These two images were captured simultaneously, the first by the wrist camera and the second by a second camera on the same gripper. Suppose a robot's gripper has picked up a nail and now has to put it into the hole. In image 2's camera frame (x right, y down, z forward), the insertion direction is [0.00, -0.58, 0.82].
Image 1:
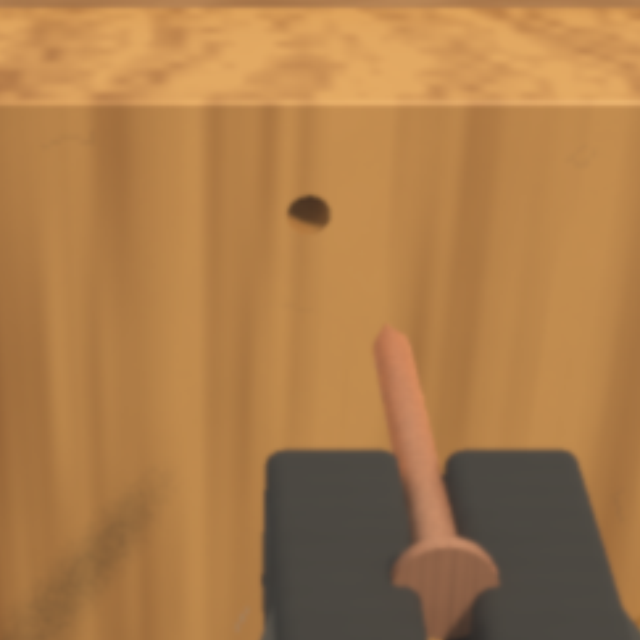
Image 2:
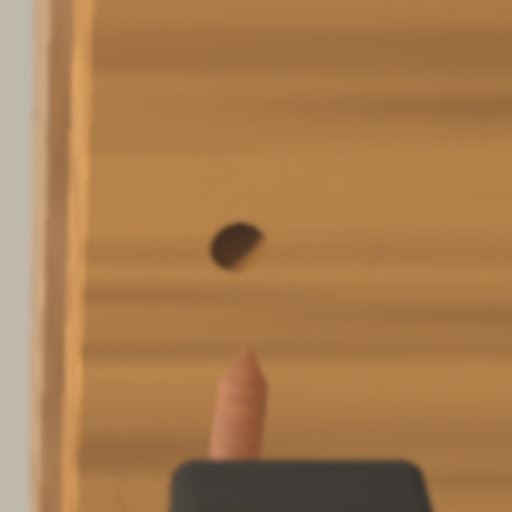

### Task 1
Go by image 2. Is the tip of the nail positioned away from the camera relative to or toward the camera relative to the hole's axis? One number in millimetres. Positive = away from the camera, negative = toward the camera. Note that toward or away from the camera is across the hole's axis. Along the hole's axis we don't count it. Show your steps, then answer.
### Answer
Image 2: tip at (248, 349), hole at (238, 247)
Image 1: tip at (386, 326), hole at (308, 215)
Let g be the gap along the axis, d the offset away from image 2's camera, and s the offset to the right in image 2
s ≈ -0.5 mm
In image 2 it looks 5.3 mm out along the axis: 0.49 g + 0.87 d = 5.3
In image 1 it looks 4.3 mm across the axis (right is positive): -1.0 d + 0.08 s = 4.3
Solving: g = 18.5 mm, d = -4.3 mm
Final answer: -4.3
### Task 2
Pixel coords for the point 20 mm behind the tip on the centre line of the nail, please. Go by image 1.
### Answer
(416, 461)
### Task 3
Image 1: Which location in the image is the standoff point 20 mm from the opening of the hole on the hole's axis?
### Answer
(325, 356)
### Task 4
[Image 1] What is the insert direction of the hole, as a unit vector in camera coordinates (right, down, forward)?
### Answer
[0.00, -0.58, 0.82]
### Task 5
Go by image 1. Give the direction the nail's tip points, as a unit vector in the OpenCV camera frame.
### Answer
[0.02, -0.44, 0.90]
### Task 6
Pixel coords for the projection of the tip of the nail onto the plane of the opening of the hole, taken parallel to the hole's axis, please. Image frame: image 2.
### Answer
(219, 185)
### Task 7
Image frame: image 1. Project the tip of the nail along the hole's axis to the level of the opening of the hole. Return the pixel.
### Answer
(364, 198)
